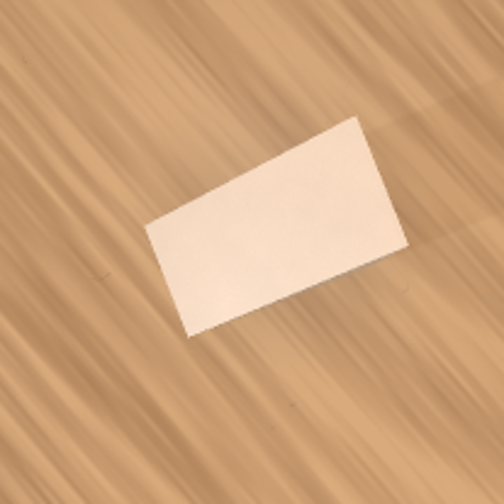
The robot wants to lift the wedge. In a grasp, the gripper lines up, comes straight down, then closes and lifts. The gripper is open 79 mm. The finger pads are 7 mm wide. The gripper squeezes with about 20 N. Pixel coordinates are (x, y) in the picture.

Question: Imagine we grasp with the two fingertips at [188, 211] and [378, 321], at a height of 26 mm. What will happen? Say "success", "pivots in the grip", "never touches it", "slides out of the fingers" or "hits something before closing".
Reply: slides out of the fingers
